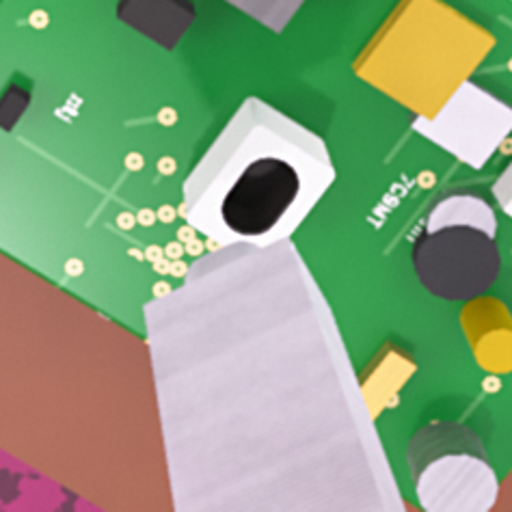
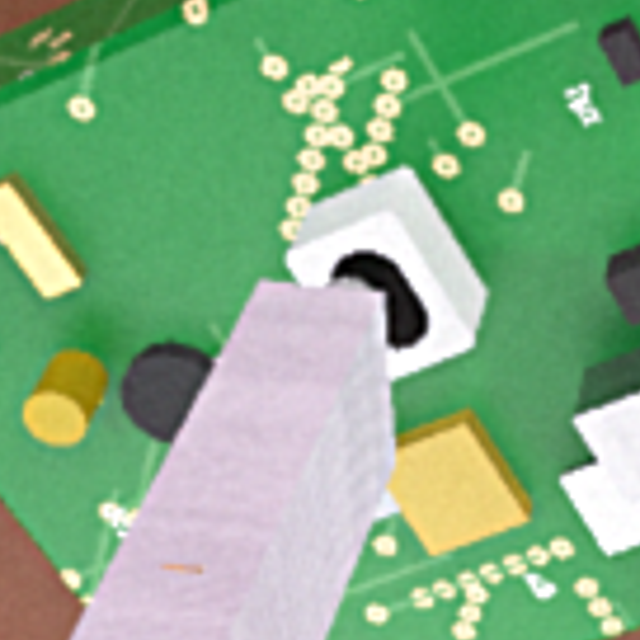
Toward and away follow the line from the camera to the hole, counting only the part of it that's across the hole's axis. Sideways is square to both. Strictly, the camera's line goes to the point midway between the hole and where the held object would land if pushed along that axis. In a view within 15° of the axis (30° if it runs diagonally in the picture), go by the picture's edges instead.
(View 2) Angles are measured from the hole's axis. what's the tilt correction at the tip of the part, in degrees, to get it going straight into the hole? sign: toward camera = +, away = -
-3.1°
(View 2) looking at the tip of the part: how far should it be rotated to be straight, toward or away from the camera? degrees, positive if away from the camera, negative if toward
+3.1°
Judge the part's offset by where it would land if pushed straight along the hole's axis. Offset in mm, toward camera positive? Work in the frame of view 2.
3.9 mm
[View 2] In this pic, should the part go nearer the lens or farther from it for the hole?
Farther
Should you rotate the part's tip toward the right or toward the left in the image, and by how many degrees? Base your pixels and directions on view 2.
Toward the left, 2.2°
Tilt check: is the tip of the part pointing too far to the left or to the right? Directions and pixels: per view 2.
right
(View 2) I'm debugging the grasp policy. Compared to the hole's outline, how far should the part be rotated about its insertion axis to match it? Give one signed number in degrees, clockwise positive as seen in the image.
-28.0°
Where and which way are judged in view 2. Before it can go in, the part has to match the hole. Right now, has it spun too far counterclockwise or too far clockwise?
clockwise
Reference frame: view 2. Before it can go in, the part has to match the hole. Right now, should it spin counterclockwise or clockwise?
counterclockwise
